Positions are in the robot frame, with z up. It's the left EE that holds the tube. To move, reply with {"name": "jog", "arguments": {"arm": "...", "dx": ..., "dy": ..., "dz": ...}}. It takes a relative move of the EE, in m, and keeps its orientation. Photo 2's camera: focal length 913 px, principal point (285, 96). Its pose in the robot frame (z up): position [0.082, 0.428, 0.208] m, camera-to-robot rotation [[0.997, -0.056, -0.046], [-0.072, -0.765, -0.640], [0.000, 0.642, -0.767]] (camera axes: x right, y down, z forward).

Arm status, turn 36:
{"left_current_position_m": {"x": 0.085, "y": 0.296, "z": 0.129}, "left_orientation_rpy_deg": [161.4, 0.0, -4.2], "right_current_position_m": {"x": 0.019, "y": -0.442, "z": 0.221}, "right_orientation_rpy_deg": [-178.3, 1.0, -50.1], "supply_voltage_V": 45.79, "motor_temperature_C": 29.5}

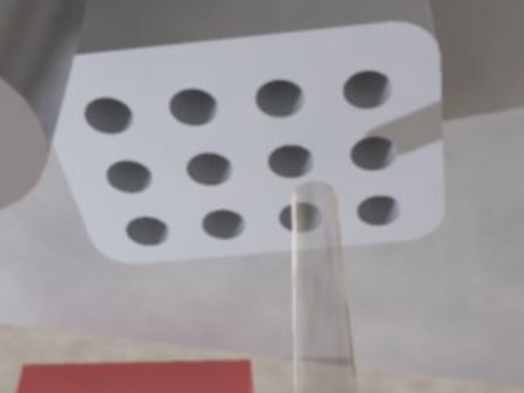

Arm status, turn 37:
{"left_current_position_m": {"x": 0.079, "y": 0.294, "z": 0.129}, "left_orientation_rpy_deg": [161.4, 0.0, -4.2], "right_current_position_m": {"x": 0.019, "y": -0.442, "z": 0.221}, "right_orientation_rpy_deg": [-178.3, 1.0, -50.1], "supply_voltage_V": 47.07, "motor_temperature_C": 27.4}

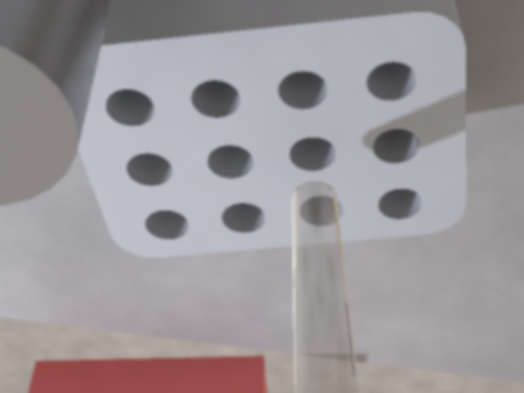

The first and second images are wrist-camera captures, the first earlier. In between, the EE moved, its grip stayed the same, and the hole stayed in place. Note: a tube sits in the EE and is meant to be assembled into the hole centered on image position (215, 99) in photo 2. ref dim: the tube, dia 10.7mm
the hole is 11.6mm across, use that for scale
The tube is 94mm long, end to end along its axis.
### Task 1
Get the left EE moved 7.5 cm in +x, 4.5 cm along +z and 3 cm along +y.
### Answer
{"name": "jog", "arguments": {"arm": "left", "dx": 0.075, "dy": 0.030, "dz": 0.045}}
